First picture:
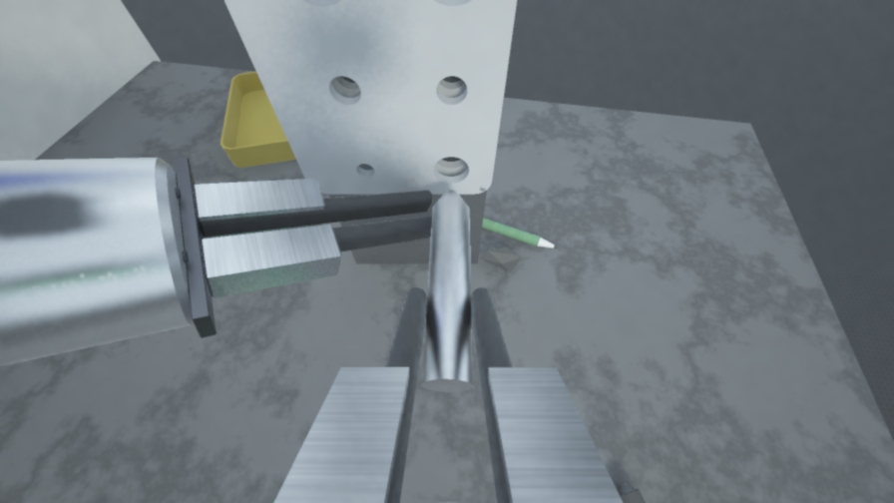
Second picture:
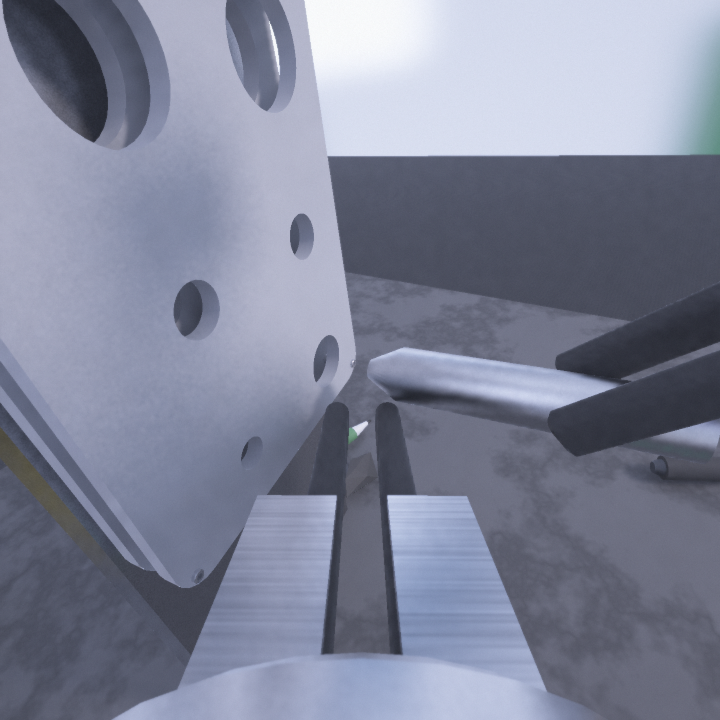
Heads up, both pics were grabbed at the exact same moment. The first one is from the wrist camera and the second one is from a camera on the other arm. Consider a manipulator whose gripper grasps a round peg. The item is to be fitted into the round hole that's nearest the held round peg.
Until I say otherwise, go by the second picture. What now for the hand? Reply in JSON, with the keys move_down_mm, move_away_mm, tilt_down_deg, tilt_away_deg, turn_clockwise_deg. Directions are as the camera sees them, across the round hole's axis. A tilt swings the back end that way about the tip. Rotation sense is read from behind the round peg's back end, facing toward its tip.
{"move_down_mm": 0.0, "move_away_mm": 0.1, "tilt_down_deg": 0, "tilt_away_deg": 1, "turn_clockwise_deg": 0}
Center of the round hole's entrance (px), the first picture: [451, 170]
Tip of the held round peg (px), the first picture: [451, 194]
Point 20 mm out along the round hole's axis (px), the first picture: [451, 194]
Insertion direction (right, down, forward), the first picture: [0.00, -0.83, 0.56]
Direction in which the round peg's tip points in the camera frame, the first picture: [0.02, -0.83, 0.56]
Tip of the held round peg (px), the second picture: [371, 368]
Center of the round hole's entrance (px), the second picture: [326, 361]
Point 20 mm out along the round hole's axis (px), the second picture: [370, 368]
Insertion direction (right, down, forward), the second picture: [-0.91, -0.15, 0.39]
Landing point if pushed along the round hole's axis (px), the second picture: [326, 361]
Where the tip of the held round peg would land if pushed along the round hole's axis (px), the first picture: [451, 170]
